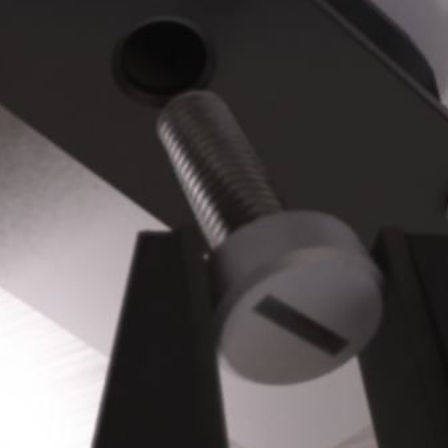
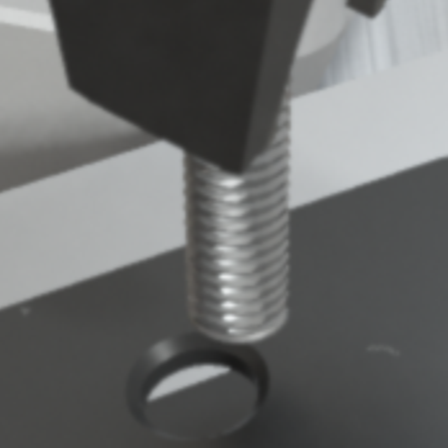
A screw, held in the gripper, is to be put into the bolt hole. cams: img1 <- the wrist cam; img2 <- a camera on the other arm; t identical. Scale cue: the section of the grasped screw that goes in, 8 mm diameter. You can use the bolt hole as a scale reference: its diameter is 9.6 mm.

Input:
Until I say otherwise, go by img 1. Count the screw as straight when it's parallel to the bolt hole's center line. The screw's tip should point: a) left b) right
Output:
b
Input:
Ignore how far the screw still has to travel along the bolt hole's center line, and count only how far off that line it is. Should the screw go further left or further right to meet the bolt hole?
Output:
left
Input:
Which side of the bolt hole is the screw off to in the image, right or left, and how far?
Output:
Right, 2 mm
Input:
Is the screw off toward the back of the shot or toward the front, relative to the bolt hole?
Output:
Toward the back
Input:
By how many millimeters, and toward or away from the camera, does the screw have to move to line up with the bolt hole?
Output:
3 mm toward the camera.
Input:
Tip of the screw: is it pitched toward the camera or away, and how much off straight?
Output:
Toward, 2°
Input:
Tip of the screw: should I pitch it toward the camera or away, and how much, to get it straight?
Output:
Away, 2°
